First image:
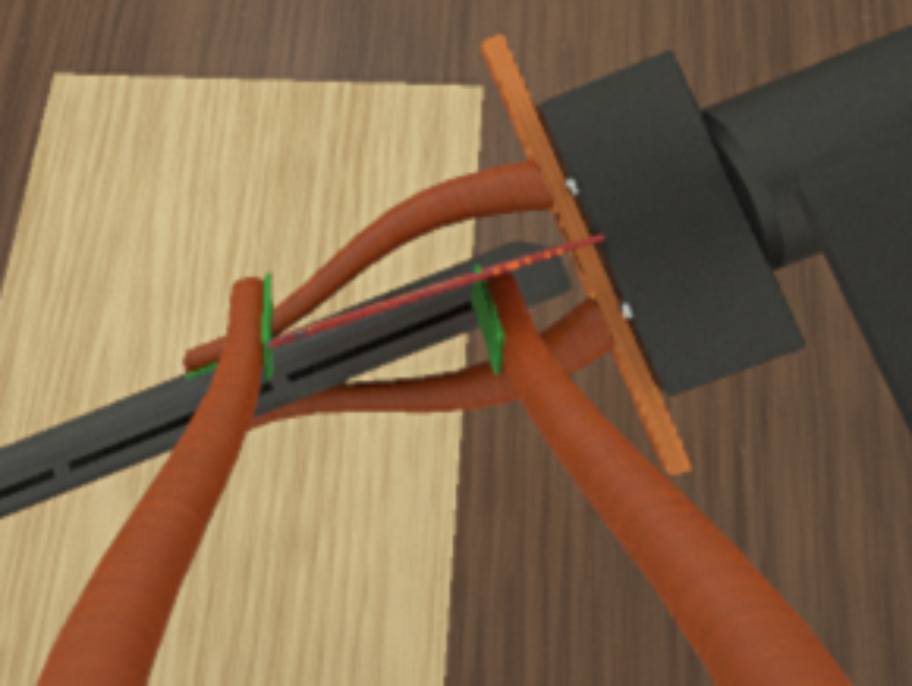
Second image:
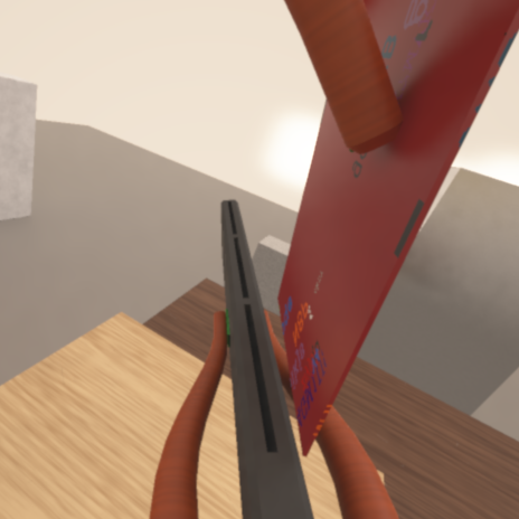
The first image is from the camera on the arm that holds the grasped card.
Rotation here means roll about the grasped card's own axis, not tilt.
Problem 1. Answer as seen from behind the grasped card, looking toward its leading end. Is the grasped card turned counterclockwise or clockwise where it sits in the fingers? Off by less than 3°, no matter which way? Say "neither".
Counterclockwise
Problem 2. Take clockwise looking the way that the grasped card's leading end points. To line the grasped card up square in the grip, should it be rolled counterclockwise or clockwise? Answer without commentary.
Clockwise
